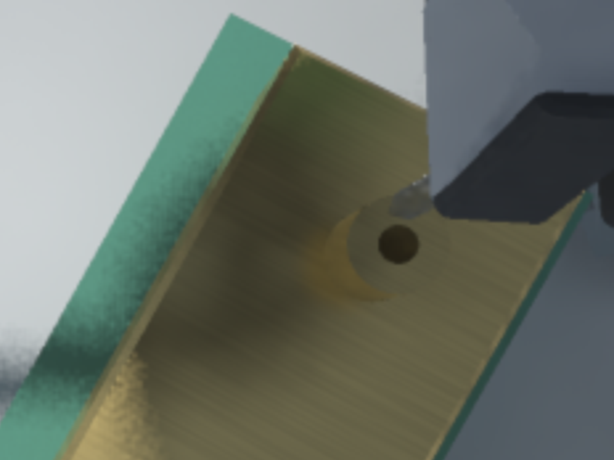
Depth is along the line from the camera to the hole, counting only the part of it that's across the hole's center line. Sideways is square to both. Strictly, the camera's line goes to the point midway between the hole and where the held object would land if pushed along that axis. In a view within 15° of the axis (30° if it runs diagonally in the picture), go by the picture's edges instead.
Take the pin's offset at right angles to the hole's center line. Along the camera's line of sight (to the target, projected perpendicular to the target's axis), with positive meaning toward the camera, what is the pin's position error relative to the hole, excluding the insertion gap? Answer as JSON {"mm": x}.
{"mm": 1.0}

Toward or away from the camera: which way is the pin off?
Toward the camera

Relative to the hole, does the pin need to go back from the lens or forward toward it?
Back from the lens, 1.0 mm.

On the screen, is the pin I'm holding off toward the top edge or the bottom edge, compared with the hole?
top

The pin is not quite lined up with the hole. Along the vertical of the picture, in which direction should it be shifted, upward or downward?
Downward
